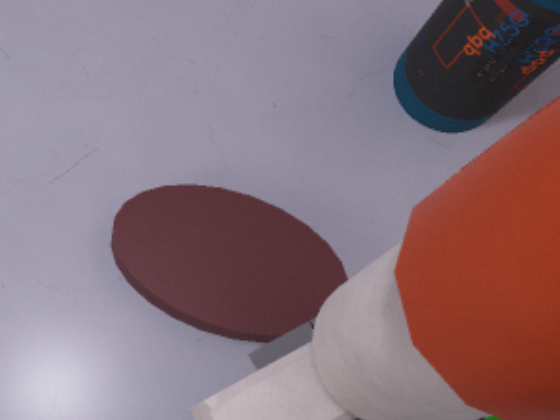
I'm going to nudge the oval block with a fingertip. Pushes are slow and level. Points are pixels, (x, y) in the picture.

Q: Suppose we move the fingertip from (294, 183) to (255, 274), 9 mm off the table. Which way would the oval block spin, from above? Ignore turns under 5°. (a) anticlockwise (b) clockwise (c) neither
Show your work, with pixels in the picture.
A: In the picture, it goes mostly down.
The center of mass is at (225, 263).
The push's line passes right of the center of mass.
Pushing down, right of the center of mass, turns it clockwise.
Answer: b
